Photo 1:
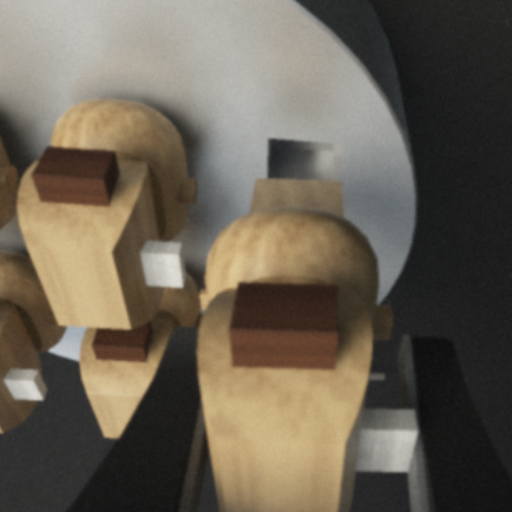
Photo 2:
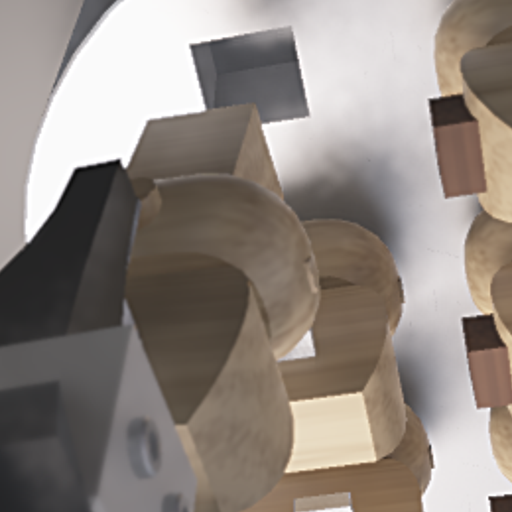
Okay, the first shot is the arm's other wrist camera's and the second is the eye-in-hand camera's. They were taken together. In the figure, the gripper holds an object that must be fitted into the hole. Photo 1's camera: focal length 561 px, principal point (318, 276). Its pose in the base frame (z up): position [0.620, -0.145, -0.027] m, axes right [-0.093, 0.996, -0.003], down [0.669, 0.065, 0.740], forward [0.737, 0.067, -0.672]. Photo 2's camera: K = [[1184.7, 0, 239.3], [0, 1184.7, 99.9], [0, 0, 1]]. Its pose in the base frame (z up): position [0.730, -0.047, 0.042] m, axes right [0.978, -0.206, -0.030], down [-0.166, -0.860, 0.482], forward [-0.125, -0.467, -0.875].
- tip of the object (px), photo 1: (298, 213)
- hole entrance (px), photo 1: (303, 171)
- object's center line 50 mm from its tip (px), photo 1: (287, 396)
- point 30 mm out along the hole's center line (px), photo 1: (300, 257)
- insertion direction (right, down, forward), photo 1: [0.00, -0.74, 0.67]
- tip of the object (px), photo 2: (217, 155)
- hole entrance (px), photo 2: (250, 80)
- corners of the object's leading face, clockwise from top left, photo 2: (151, 117), (254, 102), (281, 191), (182, 204)
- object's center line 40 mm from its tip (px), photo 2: (160, 324)
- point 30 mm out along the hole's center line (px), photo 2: (245, 172)
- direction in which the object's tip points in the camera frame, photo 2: [0.17, -0.52, 0.84]
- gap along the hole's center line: 21.8 mm
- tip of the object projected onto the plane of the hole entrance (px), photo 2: (222, 90)
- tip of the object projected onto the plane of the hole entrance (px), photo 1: (301, 154)

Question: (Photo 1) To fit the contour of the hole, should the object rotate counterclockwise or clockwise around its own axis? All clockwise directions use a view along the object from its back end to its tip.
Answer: clockwise

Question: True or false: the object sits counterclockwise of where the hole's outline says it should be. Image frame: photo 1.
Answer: True.

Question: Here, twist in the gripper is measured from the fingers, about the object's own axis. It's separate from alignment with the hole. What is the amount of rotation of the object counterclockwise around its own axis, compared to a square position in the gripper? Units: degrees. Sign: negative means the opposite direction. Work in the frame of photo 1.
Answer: 0

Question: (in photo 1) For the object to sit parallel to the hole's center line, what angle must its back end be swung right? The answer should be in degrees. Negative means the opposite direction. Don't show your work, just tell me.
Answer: 1

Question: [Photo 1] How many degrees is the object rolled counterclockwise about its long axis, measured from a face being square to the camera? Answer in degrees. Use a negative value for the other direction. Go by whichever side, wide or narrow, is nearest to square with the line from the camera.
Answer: 2

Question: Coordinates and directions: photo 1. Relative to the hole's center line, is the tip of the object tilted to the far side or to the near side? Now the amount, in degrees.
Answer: far side, 8°

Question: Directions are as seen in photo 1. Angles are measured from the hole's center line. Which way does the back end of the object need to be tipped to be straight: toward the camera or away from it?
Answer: The back end needs to be tipped away from the camera.

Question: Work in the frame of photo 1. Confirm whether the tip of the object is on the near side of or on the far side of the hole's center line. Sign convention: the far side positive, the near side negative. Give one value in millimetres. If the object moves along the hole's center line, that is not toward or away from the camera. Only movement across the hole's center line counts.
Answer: -5.1

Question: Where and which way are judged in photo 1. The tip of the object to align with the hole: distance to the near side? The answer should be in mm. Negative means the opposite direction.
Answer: -5.1

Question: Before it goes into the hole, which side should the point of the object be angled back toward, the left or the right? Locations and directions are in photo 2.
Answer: It should be angled back toward the left.

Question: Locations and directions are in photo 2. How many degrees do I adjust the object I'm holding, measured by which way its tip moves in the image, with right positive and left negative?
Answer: -8°

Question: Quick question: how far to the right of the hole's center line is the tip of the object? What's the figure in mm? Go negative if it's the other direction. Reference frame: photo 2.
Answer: -4.7

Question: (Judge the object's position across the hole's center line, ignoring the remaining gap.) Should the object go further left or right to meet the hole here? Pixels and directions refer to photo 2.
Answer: right
